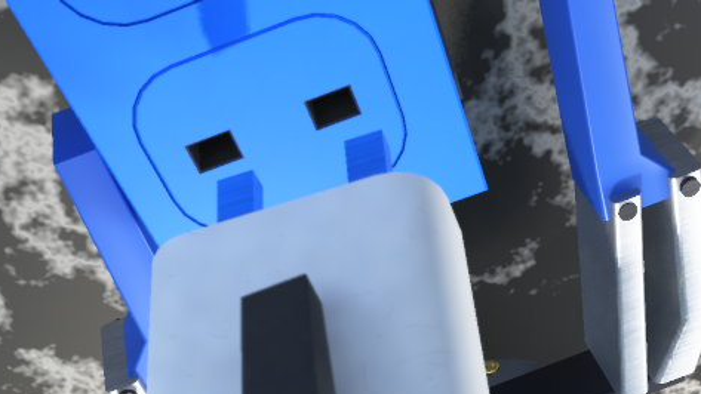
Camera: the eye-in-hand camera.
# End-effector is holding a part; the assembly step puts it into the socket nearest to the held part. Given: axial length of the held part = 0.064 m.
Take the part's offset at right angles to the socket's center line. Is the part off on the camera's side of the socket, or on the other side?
the camera's side

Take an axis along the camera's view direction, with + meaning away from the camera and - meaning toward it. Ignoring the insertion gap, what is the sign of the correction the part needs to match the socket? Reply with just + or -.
+

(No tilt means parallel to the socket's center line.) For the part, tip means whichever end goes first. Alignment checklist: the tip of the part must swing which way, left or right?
left

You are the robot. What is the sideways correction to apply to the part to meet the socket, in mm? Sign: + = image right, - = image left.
-3.9 mm

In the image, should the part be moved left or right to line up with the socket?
Left

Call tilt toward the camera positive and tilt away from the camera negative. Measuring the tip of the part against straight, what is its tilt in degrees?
+9.6°
